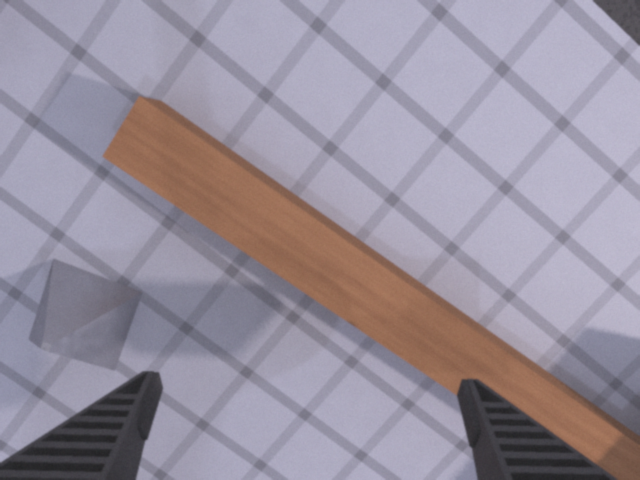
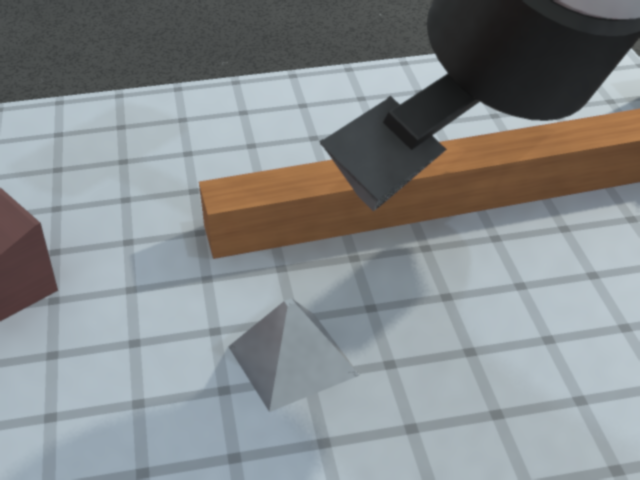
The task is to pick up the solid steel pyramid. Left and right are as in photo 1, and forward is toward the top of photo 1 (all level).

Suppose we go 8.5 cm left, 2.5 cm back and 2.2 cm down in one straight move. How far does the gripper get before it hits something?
All the way
